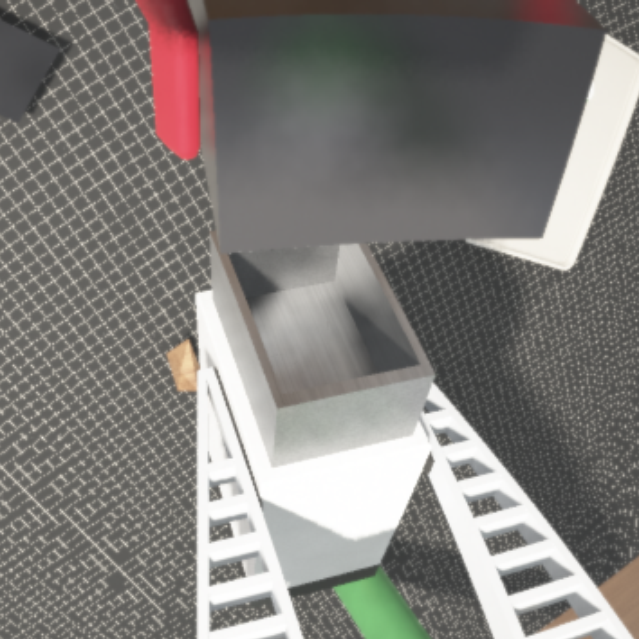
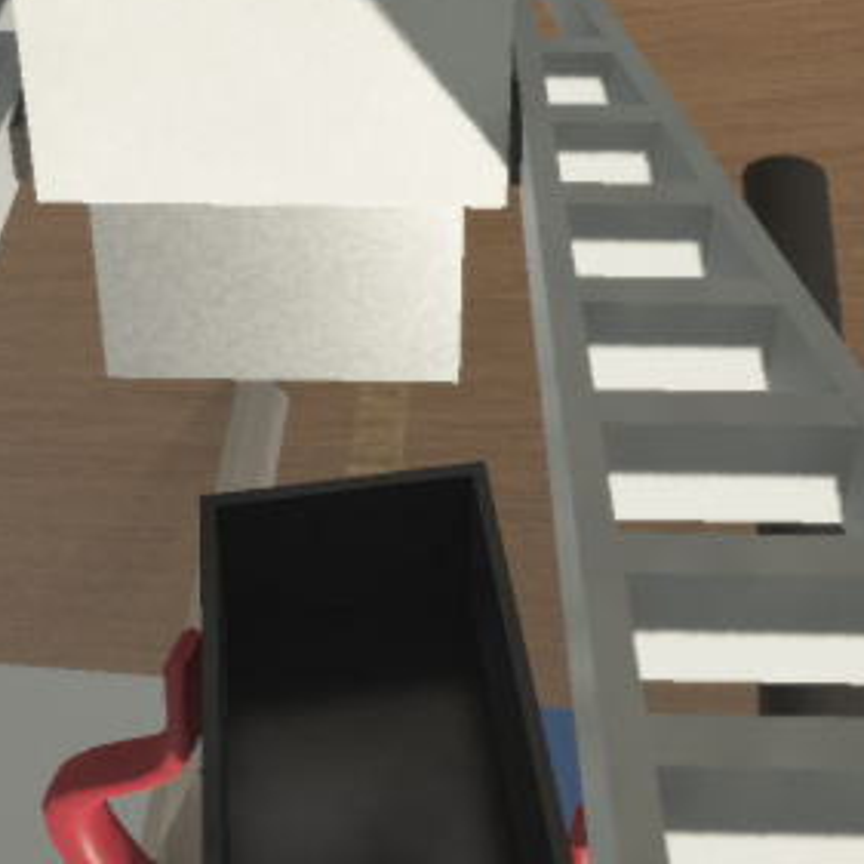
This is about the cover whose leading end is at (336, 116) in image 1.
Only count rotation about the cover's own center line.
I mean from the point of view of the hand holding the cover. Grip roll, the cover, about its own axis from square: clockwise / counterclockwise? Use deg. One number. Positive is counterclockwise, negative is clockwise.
-30
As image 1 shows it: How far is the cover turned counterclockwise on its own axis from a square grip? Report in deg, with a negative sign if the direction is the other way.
-30
